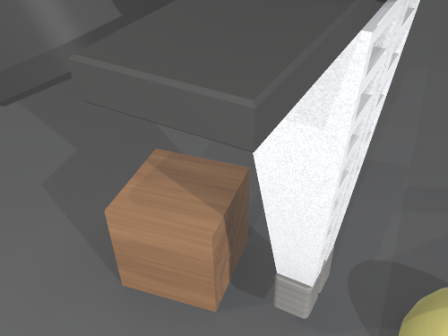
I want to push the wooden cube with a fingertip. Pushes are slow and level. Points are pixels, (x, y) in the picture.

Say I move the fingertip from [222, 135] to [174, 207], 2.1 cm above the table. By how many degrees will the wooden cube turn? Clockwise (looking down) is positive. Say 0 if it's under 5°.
-17
